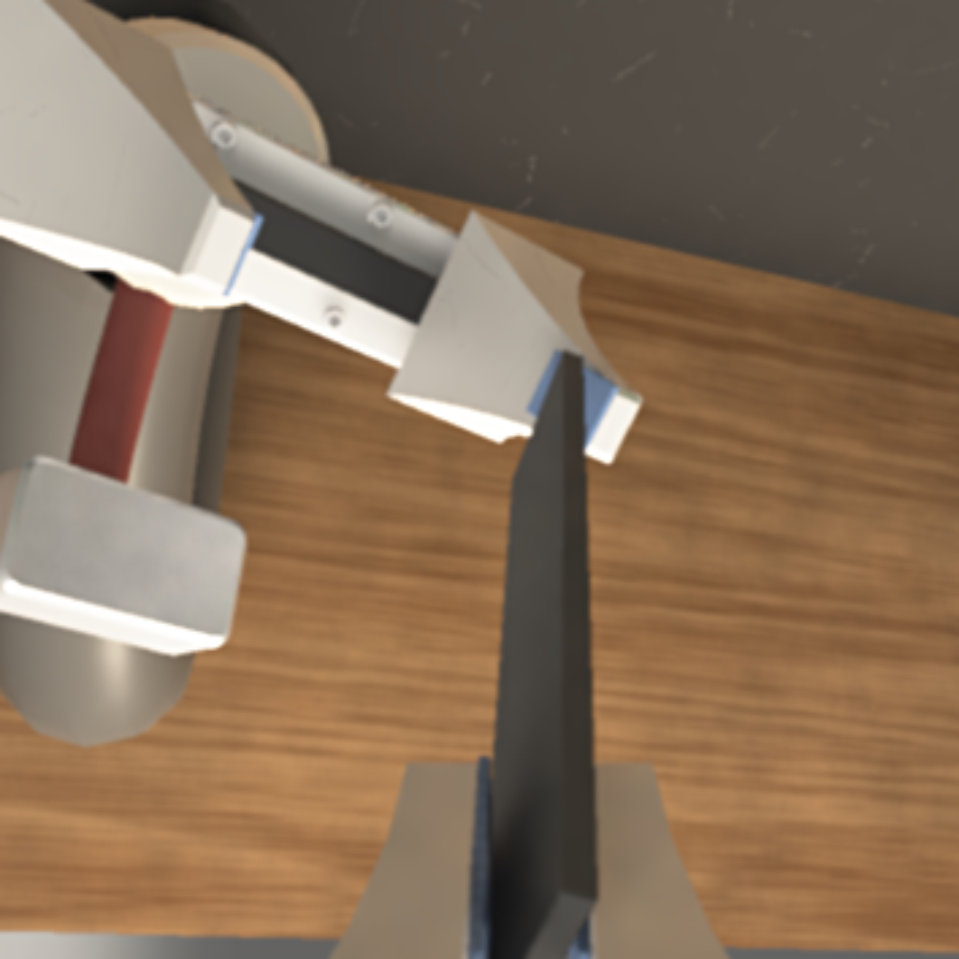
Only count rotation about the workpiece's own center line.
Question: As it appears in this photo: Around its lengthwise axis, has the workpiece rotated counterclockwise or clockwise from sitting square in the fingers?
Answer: Clockwise
